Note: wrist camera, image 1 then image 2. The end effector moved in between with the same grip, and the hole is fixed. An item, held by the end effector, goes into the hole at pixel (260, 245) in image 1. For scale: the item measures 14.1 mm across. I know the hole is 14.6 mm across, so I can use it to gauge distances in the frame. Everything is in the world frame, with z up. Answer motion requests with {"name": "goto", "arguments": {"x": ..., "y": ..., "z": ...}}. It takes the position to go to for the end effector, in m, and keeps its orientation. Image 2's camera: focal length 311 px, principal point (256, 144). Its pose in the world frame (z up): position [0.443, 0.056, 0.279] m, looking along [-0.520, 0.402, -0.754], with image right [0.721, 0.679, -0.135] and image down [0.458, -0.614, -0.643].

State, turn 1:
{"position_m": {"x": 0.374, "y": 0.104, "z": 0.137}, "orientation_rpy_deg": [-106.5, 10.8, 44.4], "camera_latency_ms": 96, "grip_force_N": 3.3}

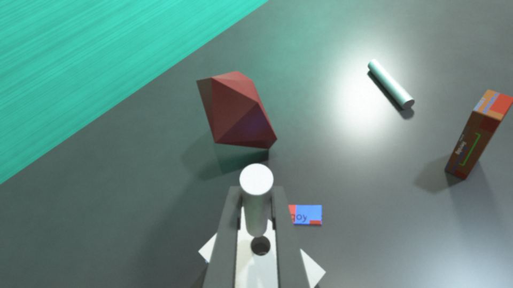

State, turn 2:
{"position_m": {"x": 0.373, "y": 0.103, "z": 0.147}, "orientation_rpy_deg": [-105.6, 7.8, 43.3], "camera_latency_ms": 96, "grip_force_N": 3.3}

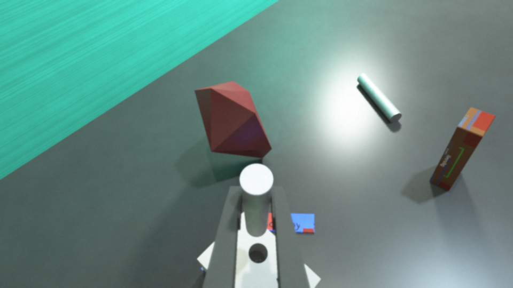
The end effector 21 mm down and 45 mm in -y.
{"name": "goto", "arguments": {"x": 0.373, "y": 0.058, "z": 0.126}}
